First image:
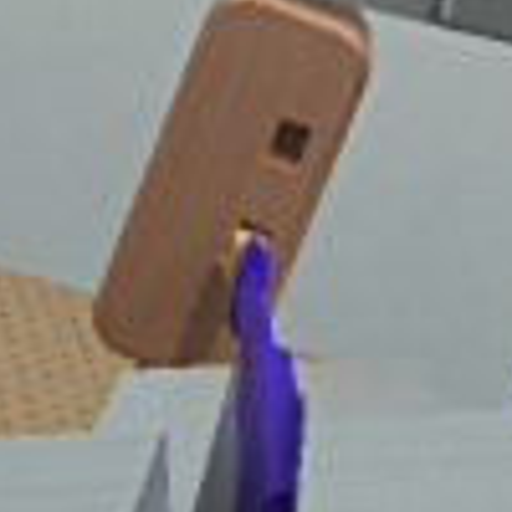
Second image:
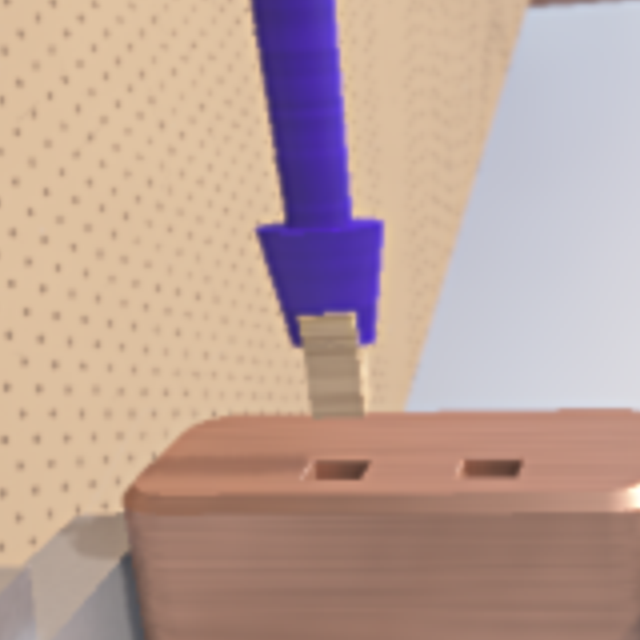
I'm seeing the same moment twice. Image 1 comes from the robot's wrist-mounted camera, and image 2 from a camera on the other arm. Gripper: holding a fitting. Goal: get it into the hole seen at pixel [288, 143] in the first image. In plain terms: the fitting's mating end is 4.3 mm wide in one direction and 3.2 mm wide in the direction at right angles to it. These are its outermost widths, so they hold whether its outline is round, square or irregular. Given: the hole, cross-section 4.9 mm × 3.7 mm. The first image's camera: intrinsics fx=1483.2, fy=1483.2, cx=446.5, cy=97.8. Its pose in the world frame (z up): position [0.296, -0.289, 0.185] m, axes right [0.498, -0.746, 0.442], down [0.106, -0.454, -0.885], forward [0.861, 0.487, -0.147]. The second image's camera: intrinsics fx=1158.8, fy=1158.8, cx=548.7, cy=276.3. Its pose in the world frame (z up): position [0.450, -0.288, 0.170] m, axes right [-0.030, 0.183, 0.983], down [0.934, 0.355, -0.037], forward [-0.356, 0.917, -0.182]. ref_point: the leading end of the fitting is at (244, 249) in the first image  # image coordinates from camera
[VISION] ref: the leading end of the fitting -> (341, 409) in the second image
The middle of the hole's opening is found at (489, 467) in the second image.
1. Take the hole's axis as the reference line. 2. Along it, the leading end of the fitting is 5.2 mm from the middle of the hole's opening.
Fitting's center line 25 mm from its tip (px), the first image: (252, 322)
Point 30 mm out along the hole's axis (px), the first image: (269, 204)
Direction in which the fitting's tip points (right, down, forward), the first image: [-0.16, -0.17, 0.97]
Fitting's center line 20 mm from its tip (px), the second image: (312, 171)
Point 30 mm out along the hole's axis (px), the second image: (460, 94)
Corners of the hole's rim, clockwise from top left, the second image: (463, 458), (522, 458), (516, 477), (455, 478)
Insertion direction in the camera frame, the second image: [0.06, 0.97, 0.25]
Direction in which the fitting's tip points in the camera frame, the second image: [0.04, 0.93, 0.37]
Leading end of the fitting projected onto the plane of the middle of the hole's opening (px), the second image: (348, 468)
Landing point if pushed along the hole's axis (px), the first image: (248, 237)

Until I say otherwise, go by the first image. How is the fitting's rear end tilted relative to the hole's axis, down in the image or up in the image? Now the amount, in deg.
1° down

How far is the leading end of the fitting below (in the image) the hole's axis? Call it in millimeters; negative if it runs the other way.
10.8

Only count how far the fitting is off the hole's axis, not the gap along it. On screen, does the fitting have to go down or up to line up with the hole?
Up

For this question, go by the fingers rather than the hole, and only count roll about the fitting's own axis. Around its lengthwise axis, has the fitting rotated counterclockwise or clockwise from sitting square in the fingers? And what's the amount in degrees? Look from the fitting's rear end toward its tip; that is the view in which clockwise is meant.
Hard to tell from this view: somewhere between 27° clockwise and 5° counterclockwise. A closer look or another angle would help.

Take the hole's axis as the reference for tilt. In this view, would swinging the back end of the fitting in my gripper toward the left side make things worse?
No

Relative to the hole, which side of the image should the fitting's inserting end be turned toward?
Right

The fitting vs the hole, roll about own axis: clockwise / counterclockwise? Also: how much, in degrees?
Hard to tell from this view: somewhere between 8° clockwise and 24° counterclockwise. I'd look again from closer, or from another side.
